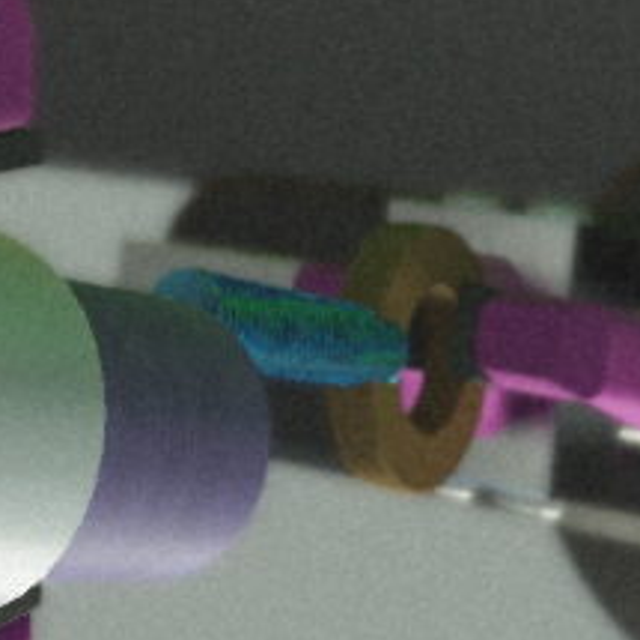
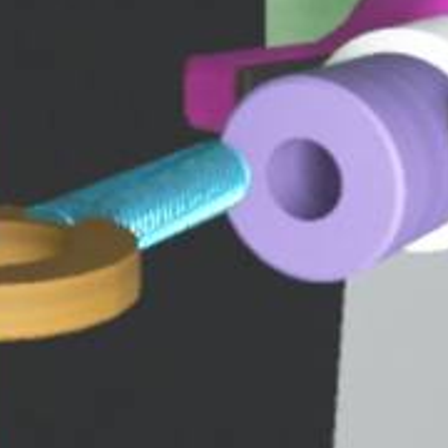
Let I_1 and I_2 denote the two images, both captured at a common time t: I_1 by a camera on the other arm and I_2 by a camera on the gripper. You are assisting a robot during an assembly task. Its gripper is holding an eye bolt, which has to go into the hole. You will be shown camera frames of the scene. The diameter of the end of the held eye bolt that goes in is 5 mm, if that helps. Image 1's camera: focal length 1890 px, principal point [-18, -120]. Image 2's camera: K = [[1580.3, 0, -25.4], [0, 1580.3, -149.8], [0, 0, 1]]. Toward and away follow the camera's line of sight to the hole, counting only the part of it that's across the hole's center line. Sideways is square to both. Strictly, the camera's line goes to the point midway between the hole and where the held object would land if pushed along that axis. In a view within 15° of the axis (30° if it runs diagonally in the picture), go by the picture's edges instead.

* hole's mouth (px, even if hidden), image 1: [156, 434]
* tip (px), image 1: [181, 312]
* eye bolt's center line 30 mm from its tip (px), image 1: [433, 359]
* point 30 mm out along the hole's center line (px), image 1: [404, 457]
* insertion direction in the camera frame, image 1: [-0.60, -0.27, -0.75]
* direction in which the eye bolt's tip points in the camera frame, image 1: [-0.62, -0.27, -0.73]
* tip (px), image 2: [220, 174]
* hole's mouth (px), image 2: [303, 179]
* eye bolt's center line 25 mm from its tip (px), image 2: [15, 258]
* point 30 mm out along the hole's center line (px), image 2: [58, 276]
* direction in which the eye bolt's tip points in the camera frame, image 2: [0.61, -0.04, 0.79]
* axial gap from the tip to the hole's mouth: 0.2 mm
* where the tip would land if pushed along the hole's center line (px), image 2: [222, 173]
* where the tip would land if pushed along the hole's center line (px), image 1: [179, 312]
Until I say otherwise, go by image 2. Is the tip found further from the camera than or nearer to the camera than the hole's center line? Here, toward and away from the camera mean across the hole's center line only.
further
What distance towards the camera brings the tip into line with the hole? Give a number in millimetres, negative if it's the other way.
6.0
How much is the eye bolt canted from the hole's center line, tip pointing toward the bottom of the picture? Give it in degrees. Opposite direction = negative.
-1.4
